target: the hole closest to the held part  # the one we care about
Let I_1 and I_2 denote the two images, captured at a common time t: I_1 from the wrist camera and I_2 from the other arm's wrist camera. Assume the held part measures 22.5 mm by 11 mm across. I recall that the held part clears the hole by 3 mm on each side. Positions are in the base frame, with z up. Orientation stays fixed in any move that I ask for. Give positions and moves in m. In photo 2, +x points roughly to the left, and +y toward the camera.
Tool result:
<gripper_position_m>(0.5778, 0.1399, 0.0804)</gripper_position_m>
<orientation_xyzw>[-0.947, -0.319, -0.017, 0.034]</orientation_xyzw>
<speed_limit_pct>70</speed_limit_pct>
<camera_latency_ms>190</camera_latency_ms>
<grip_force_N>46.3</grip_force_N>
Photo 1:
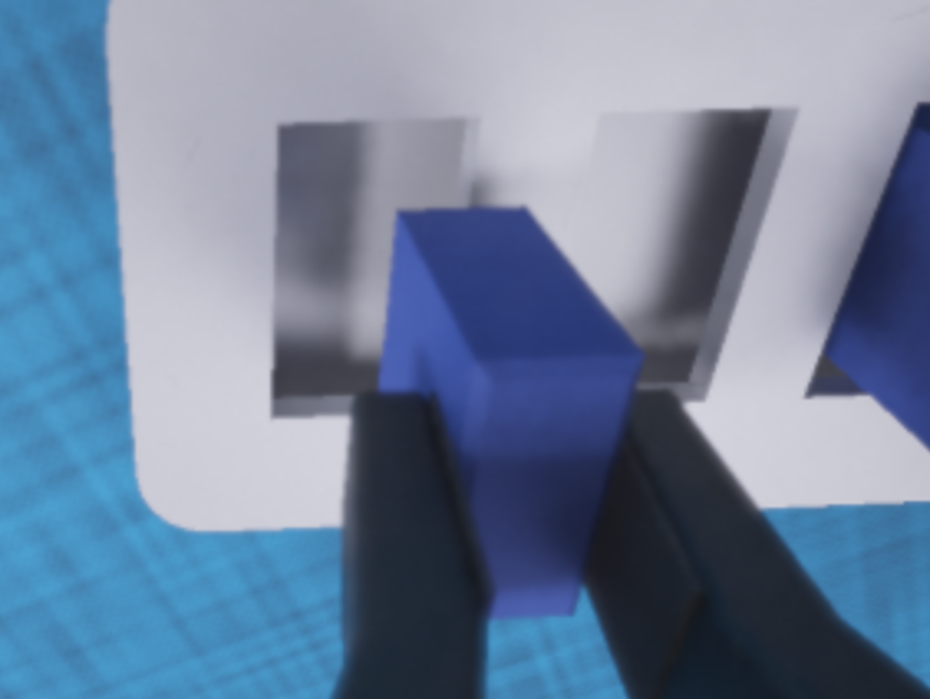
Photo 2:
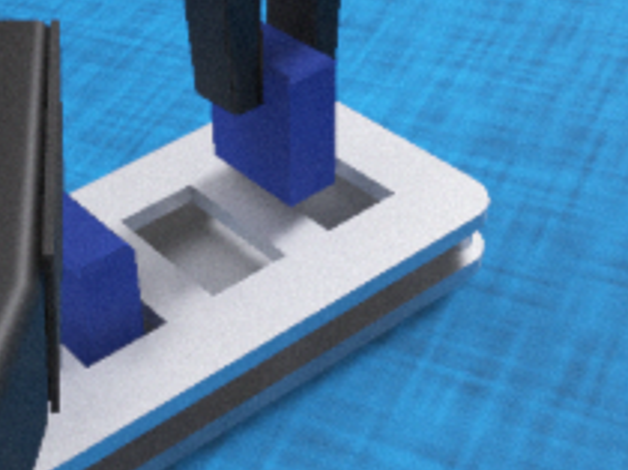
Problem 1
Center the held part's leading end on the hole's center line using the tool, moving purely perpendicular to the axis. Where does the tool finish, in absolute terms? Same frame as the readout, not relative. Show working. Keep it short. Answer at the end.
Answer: Now at (0.5778, 0.1399, 0.0804)
Move by (-0.0072, -0.0016, 0.0000)
x: 0.5778 - 0.0072 = 0.5706
y: 0.1399 - 0.0016 = 0.1383
z: 0.0804 + 0.0000 = 0.0804
Final answer: (0.5706, 0.1383, 0.0804)

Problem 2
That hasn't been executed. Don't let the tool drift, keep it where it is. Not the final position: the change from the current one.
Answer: (0.0000, 0.0000, 0.0000)
